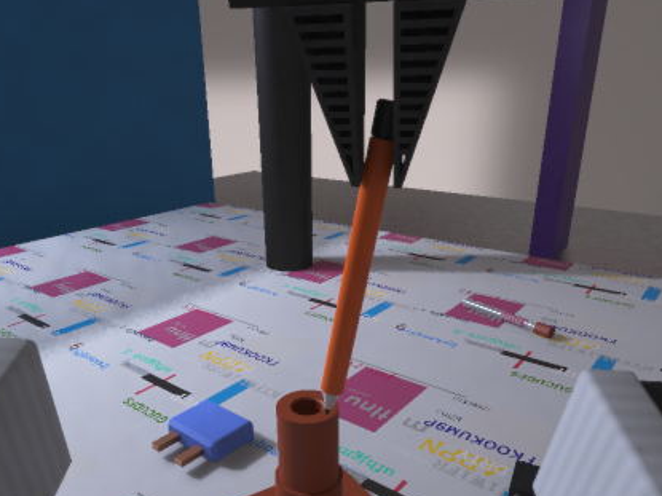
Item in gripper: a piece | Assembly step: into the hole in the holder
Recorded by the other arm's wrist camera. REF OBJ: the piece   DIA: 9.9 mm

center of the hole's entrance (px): [307, 405]
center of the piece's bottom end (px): [327, 413]
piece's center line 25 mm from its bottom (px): [337, 362]
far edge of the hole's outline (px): [307, 397]
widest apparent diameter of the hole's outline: 31 px
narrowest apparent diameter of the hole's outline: 17 px
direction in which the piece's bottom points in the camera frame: [-0.16, 0.91, 0.38]
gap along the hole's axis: 0.16 cm
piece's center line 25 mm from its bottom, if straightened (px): [326, 362]
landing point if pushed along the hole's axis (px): [327, 417]
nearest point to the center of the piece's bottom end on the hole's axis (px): [307, 402]

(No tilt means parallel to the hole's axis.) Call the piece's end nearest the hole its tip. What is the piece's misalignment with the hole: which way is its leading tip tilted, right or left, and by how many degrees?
Left, 10.3 degrees

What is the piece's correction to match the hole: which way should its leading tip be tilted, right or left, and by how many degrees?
Right, 10.3 degrees

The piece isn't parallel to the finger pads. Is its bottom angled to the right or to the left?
left

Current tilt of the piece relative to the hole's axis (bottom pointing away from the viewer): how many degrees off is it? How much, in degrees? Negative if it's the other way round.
+0.3

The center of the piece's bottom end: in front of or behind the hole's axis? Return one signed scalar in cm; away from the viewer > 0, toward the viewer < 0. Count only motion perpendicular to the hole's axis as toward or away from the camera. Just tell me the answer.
-0.93
